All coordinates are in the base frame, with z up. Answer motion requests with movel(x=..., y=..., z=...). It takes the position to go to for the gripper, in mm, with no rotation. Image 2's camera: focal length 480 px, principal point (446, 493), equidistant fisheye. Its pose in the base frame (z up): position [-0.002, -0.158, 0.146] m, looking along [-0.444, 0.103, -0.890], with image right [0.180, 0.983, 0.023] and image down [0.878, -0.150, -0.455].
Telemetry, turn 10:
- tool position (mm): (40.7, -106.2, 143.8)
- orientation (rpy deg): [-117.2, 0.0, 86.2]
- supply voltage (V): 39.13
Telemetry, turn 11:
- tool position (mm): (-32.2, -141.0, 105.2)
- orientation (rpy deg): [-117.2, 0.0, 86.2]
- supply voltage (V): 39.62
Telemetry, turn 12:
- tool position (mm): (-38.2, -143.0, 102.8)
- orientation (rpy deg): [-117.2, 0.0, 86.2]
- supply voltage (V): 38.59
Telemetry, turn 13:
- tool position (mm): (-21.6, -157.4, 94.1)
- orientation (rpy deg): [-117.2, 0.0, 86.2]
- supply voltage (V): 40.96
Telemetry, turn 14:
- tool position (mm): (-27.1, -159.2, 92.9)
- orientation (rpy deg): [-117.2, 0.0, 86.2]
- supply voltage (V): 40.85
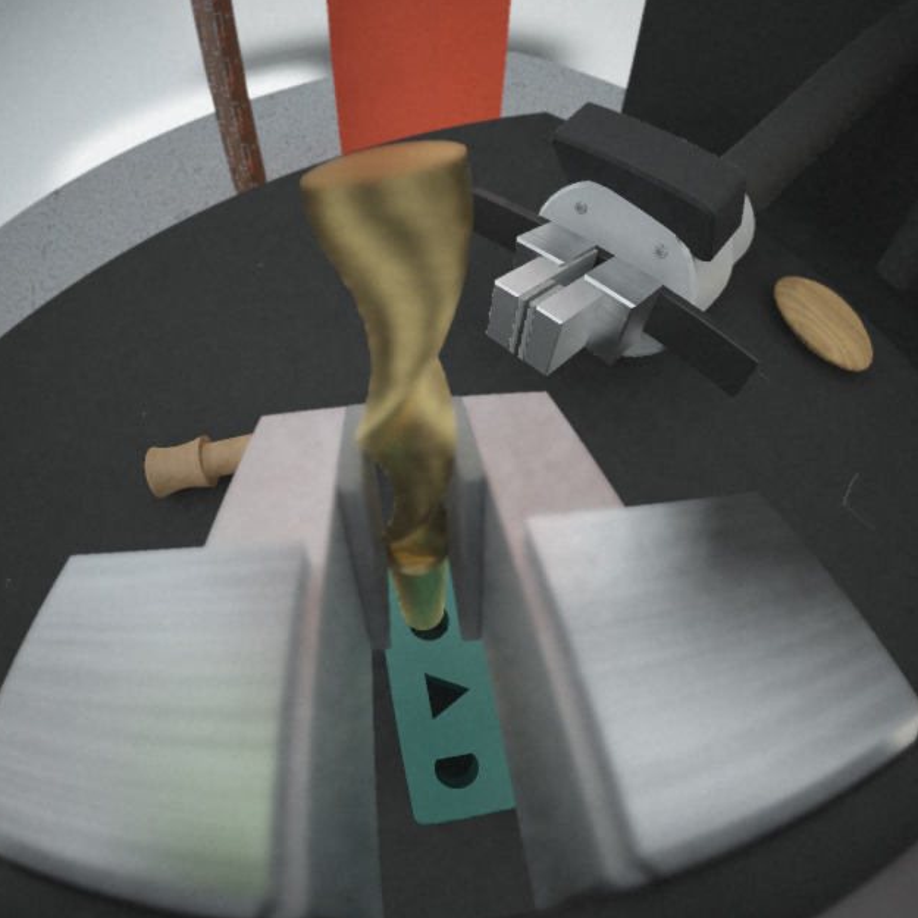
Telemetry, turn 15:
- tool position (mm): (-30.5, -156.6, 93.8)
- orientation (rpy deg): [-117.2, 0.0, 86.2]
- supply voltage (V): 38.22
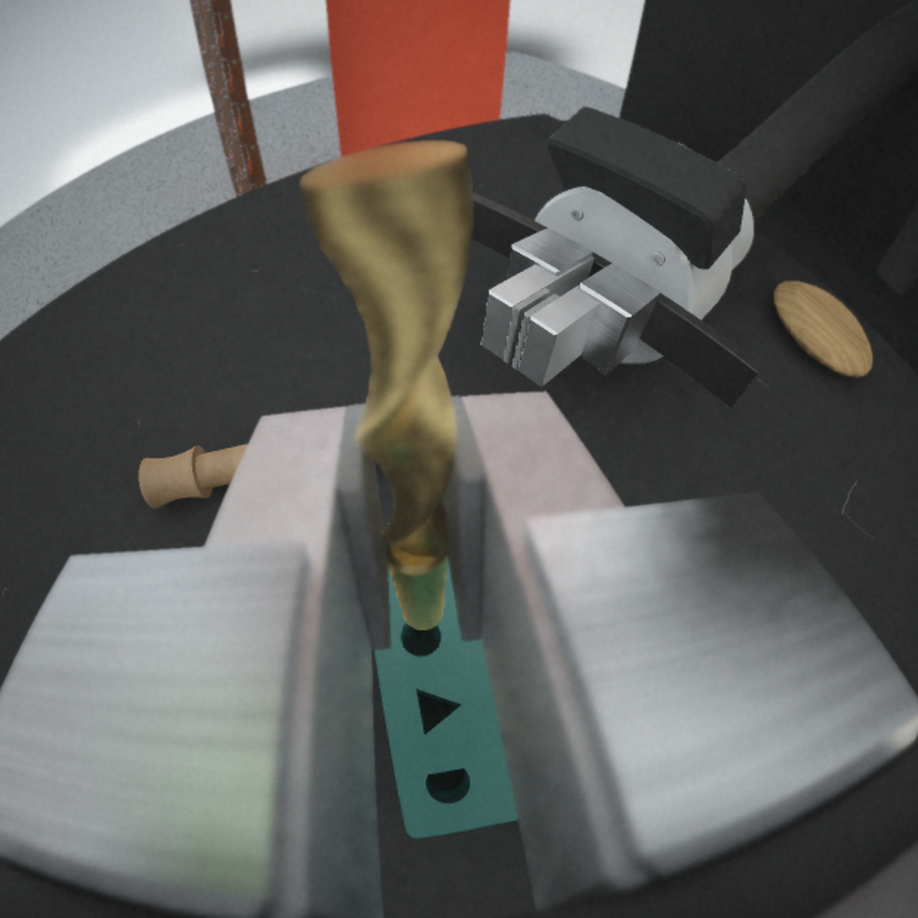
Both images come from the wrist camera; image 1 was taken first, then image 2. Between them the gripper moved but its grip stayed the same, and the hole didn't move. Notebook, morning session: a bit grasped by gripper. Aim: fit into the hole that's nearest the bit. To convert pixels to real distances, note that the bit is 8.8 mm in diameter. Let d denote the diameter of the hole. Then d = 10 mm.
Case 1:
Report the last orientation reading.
[-117.2, 0.0, 86.2]
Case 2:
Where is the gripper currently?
(-30.5, -156.6, 93.8)
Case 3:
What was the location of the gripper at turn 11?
(-32.2, -141.0, 105.2)
